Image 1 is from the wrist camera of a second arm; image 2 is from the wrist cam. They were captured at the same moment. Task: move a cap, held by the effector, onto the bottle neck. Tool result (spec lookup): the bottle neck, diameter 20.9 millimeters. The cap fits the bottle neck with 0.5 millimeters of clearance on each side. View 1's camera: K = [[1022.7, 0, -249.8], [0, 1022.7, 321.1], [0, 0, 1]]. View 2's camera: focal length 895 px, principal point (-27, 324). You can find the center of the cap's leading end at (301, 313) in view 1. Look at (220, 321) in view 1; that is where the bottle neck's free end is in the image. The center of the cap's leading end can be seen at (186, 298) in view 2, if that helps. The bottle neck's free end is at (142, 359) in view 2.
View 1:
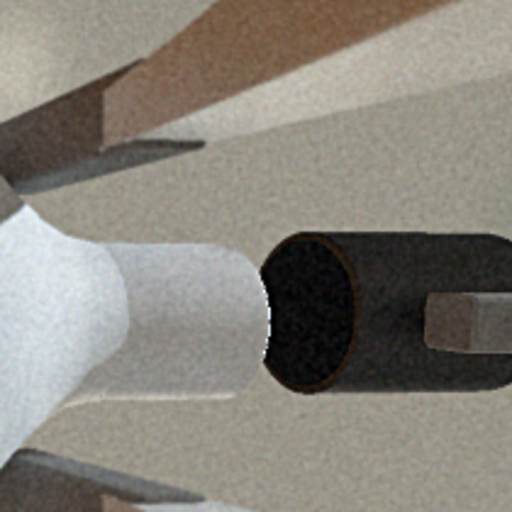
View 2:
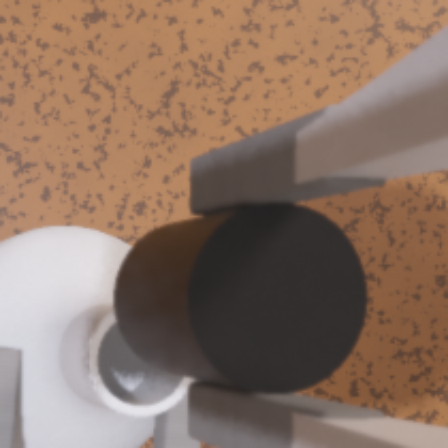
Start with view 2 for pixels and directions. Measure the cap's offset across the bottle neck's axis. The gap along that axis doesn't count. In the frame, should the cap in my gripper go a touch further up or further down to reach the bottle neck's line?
down
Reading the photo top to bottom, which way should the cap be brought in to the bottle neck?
Toward the bottom
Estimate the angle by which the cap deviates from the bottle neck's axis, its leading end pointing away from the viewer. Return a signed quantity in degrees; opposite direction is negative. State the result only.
0.3
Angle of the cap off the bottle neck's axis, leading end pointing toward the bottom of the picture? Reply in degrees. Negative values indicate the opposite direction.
-1.2
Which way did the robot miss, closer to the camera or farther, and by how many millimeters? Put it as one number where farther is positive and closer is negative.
-0.9 mm
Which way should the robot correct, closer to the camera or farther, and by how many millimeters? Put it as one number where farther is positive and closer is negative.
+0.9 mm
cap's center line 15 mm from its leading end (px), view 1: (391, 312)
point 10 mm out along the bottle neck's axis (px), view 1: (286, 321)
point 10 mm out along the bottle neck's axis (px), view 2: (163, 362)
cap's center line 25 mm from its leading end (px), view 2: (262, 298)
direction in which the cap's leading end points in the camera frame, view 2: [-0.16, -0.03, 0.99]
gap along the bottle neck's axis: 20.6 mm
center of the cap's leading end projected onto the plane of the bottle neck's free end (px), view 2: (140, 300)
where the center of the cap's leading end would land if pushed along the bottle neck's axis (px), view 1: (174, 312)
